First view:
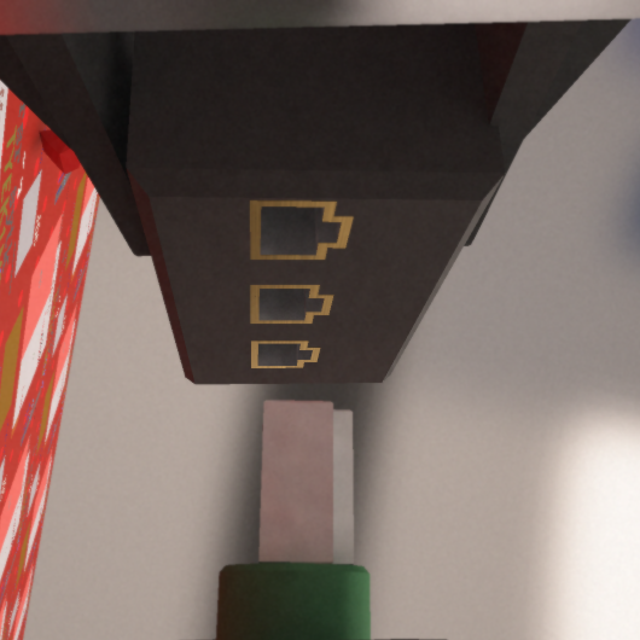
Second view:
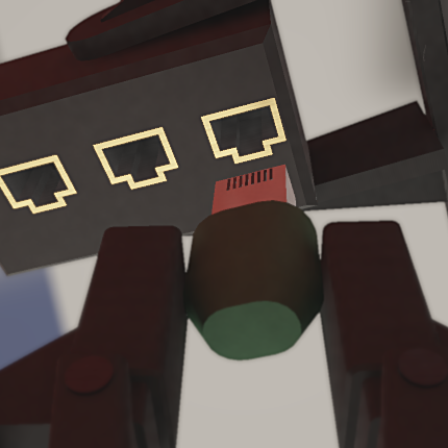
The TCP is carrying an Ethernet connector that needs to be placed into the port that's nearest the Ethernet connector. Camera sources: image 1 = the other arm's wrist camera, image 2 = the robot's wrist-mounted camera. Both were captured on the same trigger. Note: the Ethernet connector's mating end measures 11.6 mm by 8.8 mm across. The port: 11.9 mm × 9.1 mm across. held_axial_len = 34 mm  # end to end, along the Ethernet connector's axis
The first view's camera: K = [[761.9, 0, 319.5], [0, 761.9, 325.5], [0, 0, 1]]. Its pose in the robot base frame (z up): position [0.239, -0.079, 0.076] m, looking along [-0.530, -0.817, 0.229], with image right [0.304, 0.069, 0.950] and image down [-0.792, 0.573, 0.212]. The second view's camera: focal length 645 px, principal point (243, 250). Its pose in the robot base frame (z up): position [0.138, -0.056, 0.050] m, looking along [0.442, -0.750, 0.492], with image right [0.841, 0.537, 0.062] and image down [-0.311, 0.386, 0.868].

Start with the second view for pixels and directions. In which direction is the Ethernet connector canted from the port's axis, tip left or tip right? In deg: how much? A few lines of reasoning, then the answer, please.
Tip at (255, 189)
30 mm back along its center line: (252, 312)
If it were straight, that would be at (259, 318)
The difference has a component of 6.6 px left
At about 7.92 px/mm, that's 6.6 / 7.92 = 0.8 mm
Its back end leans asin(0.8 / 30) = 2° that way, so its tip points right
=> Right, 2°
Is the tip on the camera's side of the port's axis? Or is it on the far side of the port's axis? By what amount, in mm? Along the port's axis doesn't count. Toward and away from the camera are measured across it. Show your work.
The second view: tip at (255, 189), port at (244, 128)
The first view: tip at (296, 414), port at (290, 232)
Let g be the gap along the axis, d the offset away from the second view's camera, and s the offset to the right in the second view
s ≈ 1.9 mm
In the second view it looks 9.7 mm out along the axis: 0.46 g + 0.89 d - 0.01 s = 9.7
In the first view it looks 18.5 mm out along the axis: 0.88 g + 0.15 d - 0.44 s = 18.5
Solving: g = 22.1 mm, d = -0.5 mm
=> Camera's side, 0.5 mm
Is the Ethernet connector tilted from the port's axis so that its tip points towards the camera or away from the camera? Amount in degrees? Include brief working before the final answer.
If it were straight, the Ethernet connector would be seen about 33° from end-on
It's seen about 31° from end-on
Its back end leans 33 - 31 = 2° towards the camera, so its tip points away from the camera
=> Away, 2°
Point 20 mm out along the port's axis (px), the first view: (294, 400)
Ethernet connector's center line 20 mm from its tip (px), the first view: (293, 623)
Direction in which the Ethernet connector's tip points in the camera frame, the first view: [0.01, -0.94, 0.34]
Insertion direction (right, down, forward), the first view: [-0.04, -0.93, 0.35]
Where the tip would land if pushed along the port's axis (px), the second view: (254, 126)
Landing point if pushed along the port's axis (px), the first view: (291, 223)
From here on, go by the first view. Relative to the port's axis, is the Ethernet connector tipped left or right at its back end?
Left
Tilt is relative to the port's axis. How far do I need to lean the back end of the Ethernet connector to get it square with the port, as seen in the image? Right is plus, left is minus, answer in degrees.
2°
